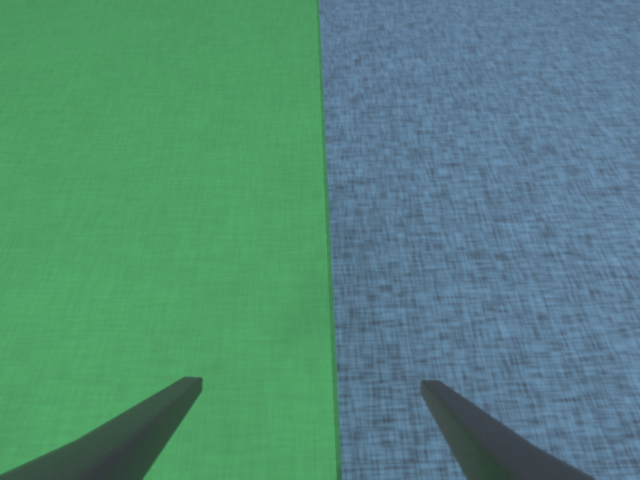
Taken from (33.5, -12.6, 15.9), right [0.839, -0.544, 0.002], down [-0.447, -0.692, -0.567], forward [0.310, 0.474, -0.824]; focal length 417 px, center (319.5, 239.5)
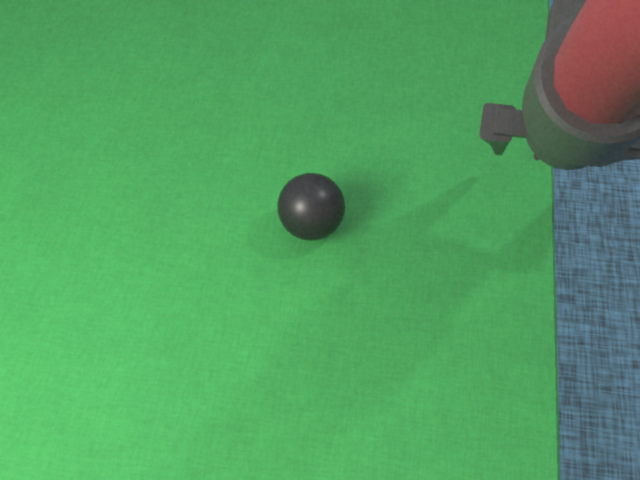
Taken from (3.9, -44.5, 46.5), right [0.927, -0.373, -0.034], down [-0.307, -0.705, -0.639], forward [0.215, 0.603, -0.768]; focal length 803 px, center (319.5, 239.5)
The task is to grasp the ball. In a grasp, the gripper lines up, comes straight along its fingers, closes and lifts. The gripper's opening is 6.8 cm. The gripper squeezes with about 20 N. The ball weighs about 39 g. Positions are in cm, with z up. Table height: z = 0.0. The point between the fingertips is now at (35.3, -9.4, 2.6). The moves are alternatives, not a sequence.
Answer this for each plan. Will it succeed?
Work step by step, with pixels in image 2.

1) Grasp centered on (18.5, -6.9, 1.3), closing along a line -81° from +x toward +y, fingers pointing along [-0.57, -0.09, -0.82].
Open fingertips: (310, 184) and (358, 240)
Their height above the table: 1.3 cm
Way in: clear.
The fingers overlap it by 1.7 cm from their tips.
They only catch its edge, so the first finger pushes it aside.
Answer: No.

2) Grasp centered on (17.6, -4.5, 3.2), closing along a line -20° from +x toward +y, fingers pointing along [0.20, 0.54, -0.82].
Open fingertips: (263, 178) and (353, 174)
Their height above the table: 3.2 cm
Way in: clear.
The fingers overlap it by 2.1 cm from their tips.
They meet a corner or a slope.
That's too steep for friction to hold.
Answer: No.

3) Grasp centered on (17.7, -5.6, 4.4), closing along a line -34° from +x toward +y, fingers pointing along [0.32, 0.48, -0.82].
Open fingertips: (270, 169) and (361, 180)
Their height above the table: 4.4 cm
Way in: clear.
The fingers overlap it by 0.8 cm from their tips.
They meet a corner or a slope.
That's too steep for friction to hold.
Answer: No.

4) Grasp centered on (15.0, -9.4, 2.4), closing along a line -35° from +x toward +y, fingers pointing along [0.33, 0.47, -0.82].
Open fingertips: (255, 233) and (347, 248)
Their height above the table: 2.4 cm
Way in: clear.
Between the pads: nothing. They close 0.8 cm to the side of it.
Answer: No.
